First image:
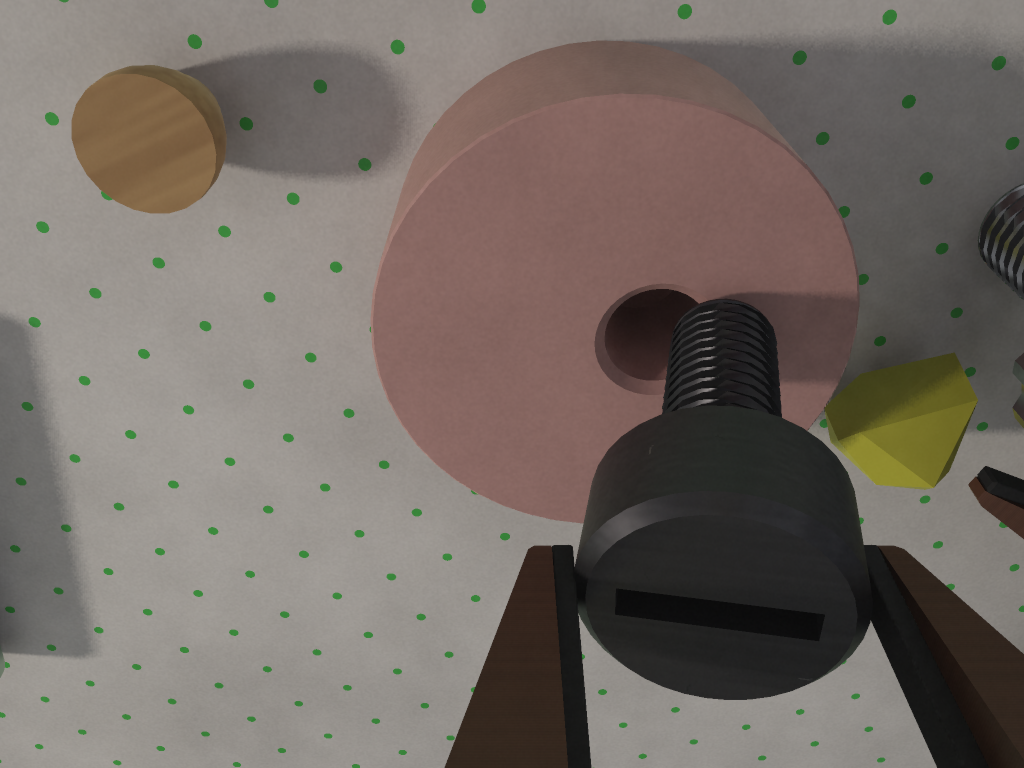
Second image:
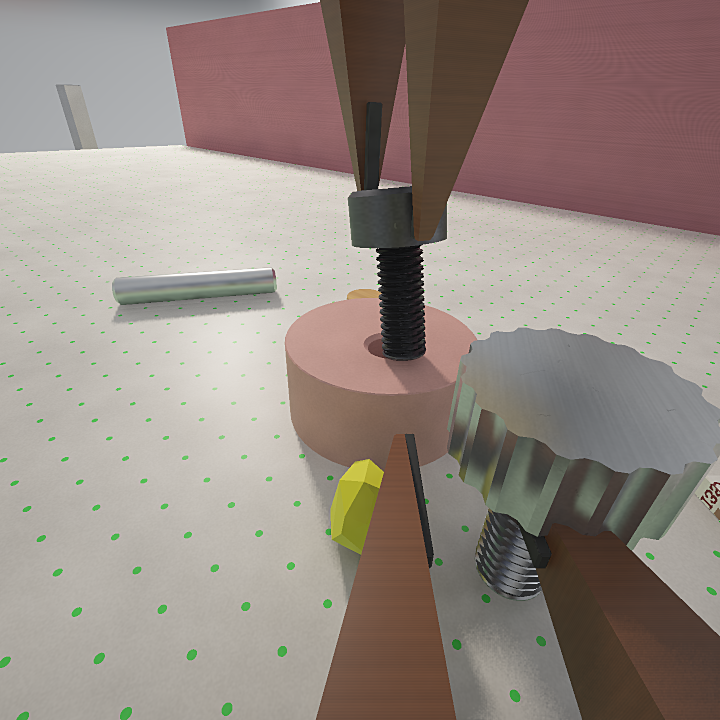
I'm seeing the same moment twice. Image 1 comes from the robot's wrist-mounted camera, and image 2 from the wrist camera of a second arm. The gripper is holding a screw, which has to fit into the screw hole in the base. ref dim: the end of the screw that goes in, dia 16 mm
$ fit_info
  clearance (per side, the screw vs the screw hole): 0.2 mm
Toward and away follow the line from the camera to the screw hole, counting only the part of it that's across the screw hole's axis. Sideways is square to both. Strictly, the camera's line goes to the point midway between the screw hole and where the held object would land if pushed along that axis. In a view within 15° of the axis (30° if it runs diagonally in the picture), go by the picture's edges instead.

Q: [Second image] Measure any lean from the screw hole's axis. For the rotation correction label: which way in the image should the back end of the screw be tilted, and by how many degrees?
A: Right, 8°
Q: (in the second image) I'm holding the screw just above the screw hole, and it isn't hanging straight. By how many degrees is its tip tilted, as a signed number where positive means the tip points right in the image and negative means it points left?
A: 8°
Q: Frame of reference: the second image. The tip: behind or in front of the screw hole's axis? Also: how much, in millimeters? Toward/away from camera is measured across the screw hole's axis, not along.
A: 7.8 mm in front
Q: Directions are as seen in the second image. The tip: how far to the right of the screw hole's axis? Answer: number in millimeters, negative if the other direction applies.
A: +5.4
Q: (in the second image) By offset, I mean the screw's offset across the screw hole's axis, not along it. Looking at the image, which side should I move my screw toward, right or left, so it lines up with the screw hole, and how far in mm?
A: Left, 5.4 mm
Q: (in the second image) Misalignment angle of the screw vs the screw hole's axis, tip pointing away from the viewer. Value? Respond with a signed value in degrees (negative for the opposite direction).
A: -9
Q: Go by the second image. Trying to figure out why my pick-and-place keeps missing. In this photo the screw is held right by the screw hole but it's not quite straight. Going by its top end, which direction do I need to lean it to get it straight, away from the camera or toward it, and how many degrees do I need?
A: Toward the camera, 9°
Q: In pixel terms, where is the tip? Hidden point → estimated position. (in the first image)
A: (722, 341)
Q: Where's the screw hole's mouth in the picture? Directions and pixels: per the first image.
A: (658, 341)
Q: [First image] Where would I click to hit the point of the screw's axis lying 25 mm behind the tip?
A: (720, 440)
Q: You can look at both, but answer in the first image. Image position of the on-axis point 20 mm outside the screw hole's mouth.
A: (679, 414)
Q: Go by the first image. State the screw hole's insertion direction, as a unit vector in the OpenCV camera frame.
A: [0.00, -0.53, 0.85]
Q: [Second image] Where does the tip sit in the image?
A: (404, 353)
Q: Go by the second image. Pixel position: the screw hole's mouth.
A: (389, 344)
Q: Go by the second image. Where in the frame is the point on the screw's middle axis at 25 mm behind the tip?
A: (400, 283)
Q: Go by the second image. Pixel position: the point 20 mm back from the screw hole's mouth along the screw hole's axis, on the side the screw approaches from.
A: (393, 295)
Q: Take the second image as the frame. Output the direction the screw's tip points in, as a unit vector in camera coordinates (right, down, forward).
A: [0.08, 0.92, 0.38]
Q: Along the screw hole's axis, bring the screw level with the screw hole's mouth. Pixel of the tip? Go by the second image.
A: (403, 357)
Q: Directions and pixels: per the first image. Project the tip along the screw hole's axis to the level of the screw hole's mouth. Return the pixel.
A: (720, 336)
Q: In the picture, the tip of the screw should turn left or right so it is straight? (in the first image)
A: left
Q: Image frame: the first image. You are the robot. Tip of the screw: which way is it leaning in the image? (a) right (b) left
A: a
